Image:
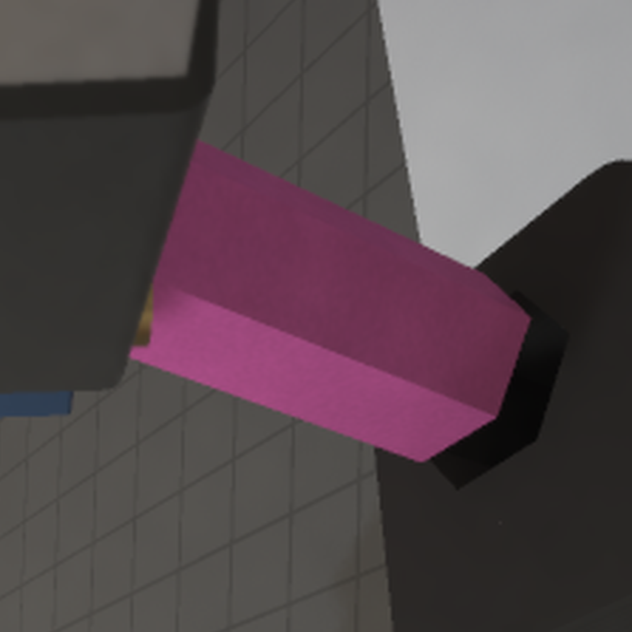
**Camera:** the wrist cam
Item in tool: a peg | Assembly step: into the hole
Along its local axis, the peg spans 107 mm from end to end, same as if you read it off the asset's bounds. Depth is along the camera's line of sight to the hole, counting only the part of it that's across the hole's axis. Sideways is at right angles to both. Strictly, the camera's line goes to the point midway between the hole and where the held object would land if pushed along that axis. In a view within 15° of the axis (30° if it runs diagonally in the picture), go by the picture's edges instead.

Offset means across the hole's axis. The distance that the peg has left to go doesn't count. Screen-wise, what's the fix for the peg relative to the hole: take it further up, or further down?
Take it further down on the screen.
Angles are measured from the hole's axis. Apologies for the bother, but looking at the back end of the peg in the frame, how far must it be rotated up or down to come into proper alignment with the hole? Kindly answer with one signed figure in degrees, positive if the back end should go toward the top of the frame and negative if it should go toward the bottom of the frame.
-2°
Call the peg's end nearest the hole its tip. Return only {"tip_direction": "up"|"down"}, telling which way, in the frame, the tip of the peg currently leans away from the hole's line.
{"tip_direction": "down"}
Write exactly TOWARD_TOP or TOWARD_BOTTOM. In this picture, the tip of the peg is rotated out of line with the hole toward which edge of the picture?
TOWARD_BOTTOM
